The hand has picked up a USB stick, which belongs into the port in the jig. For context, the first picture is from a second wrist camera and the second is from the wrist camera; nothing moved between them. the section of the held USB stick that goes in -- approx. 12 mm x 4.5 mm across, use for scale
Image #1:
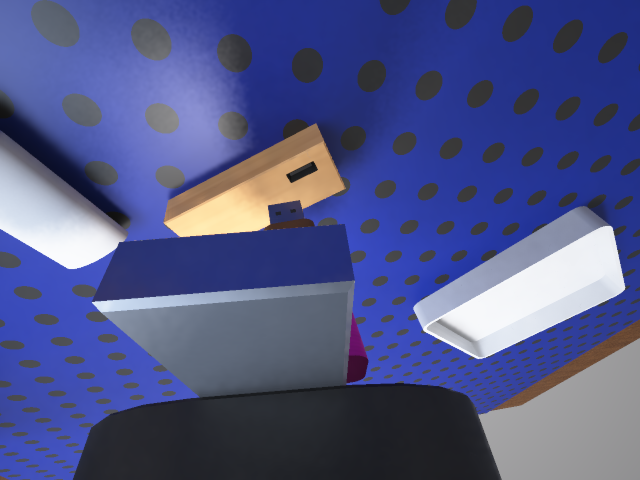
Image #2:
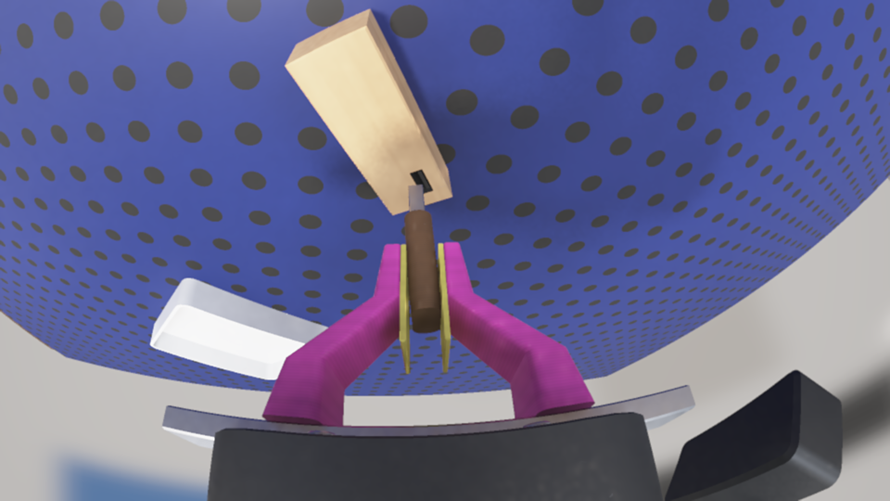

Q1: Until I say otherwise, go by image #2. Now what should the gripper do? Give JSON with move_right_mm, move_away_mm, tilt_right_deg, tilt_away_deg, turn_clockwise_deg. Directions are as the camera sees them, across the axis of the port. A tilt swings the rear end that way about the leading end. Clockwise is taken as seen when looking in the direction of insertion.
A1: {"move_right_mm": 2.5, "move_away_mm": 9.7, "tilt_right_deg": 0, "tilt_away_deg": 0, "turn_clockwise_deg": -20}
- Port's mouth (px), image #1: x=302, y=172
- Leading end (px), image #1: x=284, y=207
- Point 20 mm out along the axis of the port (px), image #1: x=311, y=203
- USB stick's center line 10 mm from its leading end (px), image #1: x=288, y=224
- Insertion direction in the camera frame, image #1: [-0.19, -0.70, 0.69]
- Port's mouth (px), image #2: x=421, y=182
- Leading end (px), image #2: x=415, y=197
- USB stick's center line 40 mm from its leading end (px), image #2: x=425, y=316
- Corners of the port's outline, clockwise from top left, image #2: x=409, y=173, x=422, y=168, x=433, y=190, x=421, y=194
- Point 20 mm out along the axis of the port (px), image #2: x=426, y=225
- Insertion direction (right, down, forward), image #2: [-0.11, -0.83, 0.55]
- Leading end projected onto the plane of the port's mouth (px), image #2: x=413, y=163
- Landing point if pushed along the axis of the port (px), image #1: x=279, y=182
